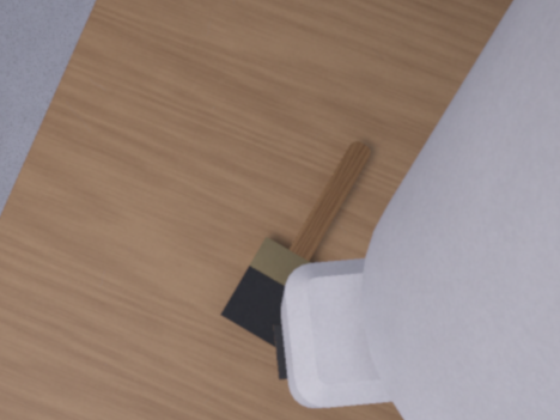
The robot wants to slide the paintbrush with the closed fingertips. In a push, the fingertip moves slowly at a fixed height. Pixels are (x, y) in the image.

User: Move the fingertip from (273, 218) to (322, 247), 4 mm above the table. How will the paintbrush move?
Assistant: It slides, and turns clockwise by about 20° (seen from above).

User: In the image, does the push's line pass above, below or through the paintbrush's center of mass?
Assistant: Above it

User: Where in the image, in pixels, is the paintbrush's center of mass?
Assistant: (295, 261)

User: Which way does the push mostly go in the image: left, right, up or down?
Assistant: right
